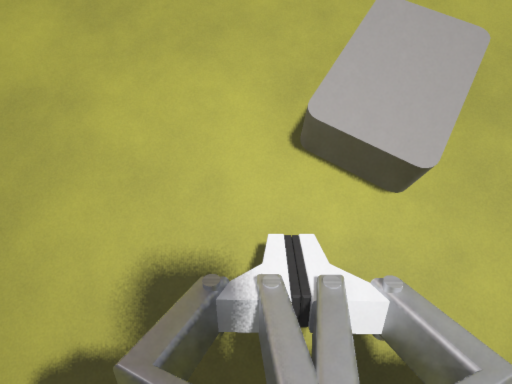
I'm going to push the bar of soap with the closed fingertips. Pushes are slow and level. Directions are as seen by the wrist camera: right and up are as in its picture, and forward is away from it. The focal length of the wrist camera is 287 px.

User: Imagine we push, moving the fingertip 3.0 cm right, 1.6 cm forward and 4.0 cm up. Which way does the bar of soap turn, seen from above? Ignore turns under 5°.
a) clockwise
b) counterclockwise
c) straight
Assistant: c
